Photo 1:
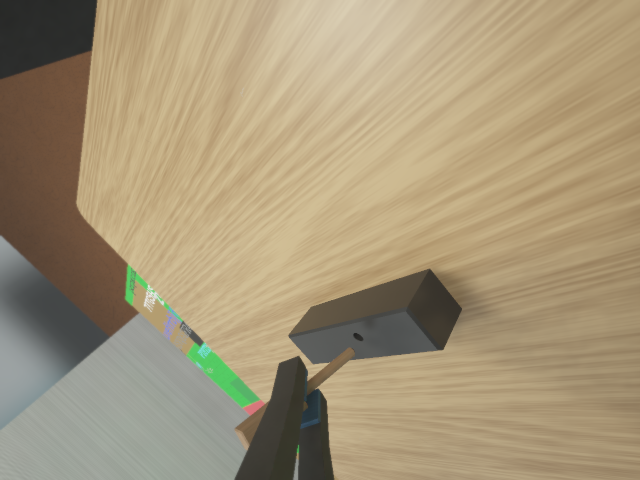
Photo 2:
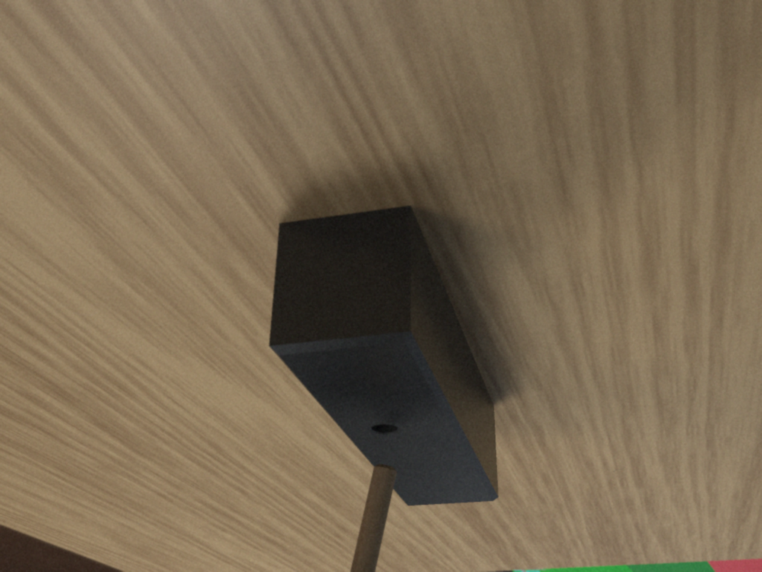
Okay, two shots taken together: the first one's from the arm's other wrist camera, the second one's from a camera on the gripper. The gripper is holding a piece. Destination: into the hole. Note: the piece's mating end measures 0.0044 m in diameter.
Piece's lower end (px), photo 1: [352, 350]
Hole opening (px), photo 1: [358, 337]
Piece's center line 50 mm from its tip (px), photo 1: [261, 426]
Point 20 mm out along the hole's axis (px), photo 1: [335, 371]
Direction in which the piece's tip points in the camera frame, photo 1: [0.73, -0.41, 0.55]
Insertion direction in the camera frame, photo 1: [0.54, -0.58, 0.61]
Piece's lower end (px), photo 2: [386, 466]
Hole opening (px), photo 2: [384, 429]
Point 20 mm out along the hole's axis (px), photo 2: [383, 534]
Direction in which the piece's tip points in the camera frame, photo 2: [0.22, -0.92, 0.33]
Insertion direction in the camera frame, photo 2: [0.02, -0.87, 0.49]
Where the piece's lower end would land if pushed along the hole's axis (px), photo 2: [386, 427]
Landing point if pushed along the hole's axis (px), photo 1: [360, 338]

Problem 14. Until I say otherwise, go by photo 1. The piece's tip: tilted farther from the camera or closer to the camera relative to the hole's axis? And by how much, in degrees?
Farther, 1 degree

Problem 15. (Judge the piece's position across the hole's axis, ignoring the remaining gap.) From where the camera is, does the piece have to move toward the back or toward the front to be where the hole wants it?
back

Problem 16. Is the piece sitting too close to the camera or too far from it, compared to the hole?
Too close

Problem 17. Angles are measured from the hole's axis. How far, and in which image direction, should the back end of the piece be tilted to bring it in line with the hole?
15° to the right

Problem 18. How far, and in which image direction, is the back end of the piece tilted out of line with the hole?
15° to the left
